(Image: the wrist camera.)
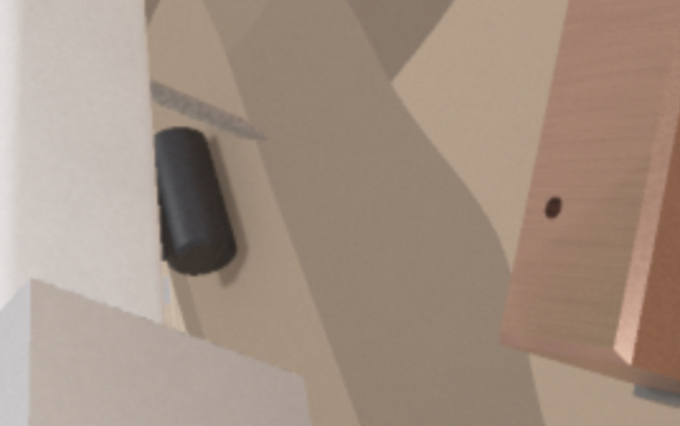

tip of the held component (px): (266, 139)
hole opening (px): (553, 207)
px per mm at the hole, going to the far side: 5.1
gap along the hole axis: 42.0 mm
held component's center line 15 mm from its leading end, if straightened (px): (153, 103)
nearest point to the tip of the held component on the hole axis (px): (265, 114)
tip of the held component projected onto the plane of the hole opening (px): (558, 232)
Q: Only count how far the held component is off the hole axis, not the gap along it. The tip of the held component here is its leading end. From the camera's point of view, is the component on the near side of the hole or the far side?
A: The near side.
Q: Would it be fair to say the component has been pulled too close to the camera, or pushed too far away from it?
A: pulled
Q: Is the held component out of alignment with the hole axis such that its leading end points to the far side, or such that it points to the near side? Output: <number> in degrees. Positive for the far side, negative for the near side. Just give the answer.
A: +3
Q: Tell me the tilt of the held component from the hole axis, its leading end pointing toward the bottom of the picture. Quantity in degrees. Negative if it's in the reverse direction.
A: +5
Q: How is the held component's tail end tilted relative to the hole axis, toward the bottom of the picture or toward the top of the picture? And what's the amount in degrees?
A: up, 5°
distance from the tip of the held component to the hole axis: 3.7 mm
